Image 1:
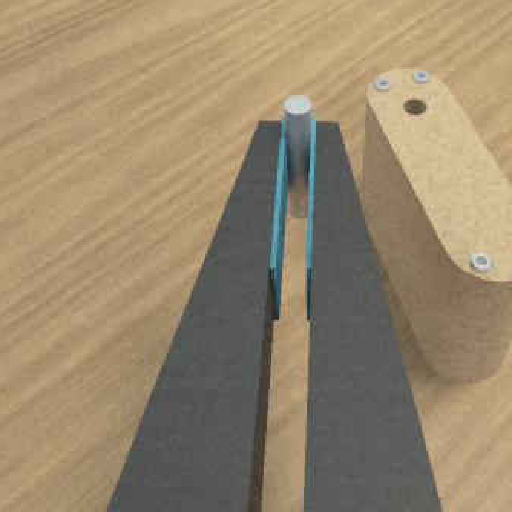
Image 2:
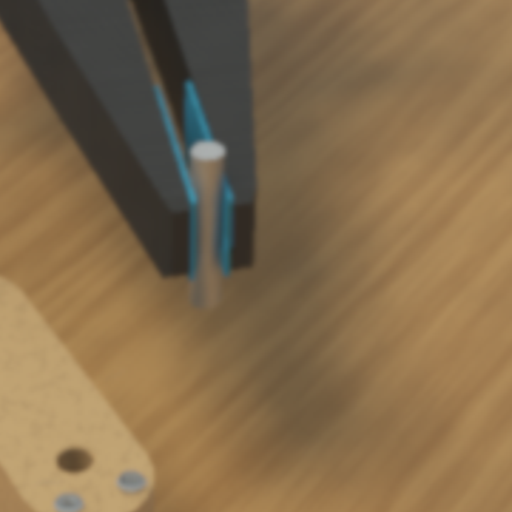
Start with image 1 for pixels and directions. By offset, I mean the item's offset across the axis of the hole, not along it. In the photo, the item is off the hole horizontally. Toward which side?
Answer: The left side
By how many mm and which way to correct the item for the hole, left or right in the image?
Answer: 25.3 mm right
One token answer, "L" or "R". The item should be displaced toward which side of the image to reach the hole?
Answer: R
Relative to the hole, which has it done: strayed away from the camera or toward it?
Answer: toward
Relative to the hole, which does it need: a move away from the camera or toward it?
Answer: away
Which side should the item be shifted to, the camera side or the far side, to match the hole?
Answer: The far side, 36.7 mm.
